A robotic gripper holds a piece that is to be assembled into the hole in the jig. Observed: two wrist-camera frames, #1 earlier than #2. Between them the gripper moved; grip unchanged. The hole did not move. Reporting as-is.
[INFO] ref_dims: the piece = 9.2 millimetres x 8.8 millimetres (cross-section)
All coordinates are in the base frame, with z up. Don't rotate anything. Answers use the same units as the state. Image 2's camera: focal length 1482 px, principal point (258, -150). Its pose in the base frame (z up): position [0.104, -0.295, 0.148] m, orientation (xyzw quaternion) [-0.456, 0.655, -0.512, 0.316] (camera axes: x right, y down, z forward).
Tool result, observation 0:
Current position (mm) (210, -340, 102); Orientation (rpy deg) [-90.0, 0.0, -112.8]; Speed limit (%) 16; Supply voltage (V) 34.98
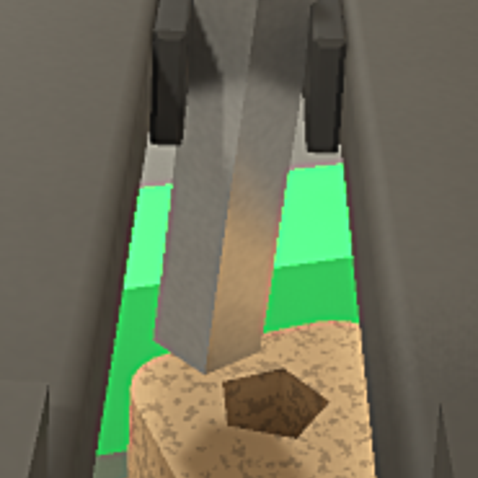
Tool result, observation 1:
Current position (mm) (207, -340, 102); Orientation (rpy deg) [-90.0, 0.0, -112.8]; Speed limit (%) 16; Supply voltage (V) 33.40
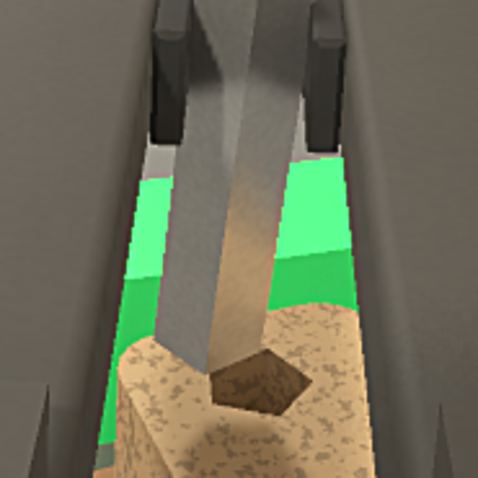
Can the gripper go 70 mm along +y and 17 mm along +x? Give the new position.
(224, -270, 102)
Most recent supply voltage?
33.40 V
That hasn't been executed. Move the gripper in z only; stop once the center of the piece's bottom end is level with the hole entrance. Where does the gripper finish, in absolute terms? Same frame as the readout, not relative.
(207, -340, 96)
